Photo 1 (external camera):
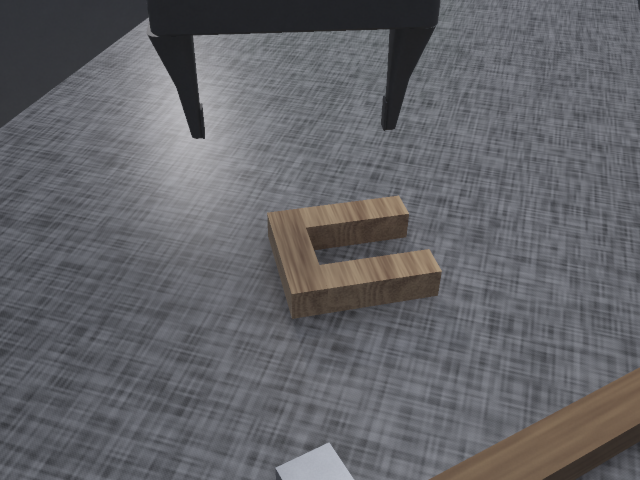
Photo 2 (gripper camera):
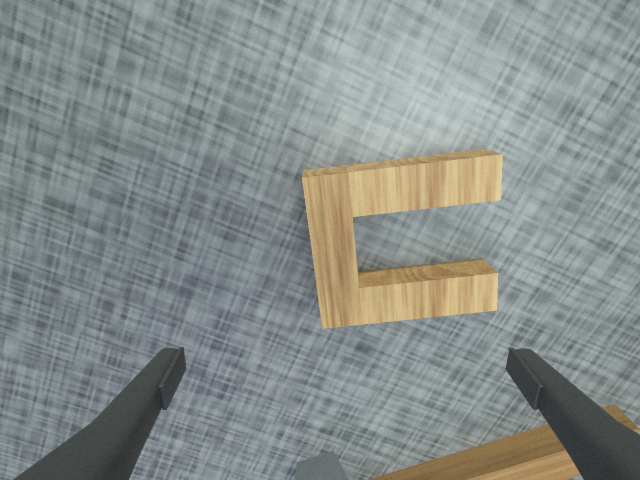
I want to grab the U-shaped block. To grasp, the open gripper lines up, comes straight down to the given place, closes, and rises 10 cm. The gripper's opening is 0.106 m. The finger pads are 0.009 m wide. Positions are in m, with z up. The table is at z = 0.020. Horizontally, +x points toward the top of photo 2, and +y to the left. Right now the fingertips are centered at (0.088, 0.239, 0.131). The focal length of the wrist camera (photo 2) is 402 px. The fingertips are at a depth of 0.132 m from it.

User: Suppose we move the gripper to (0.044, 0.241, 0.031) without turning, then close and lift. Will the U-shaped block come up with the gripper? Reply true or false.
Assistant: false
